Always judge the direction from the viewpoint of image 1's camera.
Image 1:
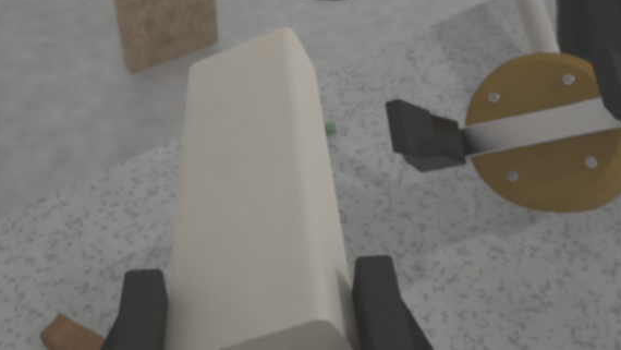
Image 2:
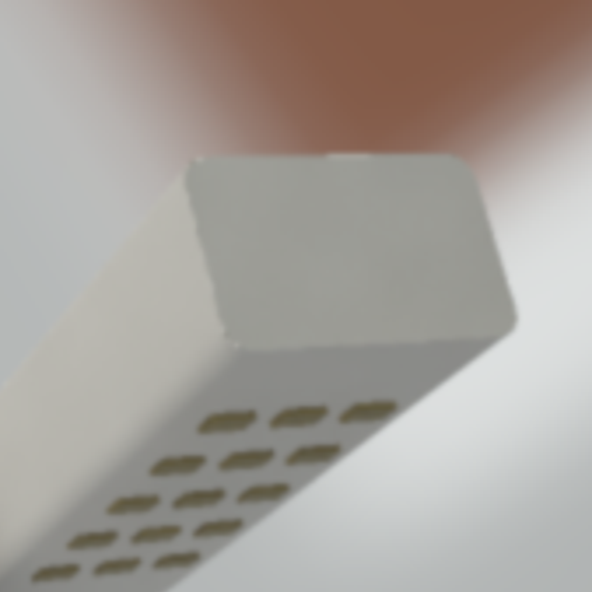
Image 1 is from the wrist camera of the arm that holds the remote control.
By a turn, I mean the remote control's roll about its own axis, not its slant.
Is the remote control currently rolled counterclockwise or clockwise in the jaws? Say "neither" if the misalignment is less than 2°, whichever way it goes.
counterclockwise

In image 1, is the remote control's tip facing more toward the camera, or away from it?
away

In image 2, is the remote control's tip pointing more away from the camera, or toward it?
toward
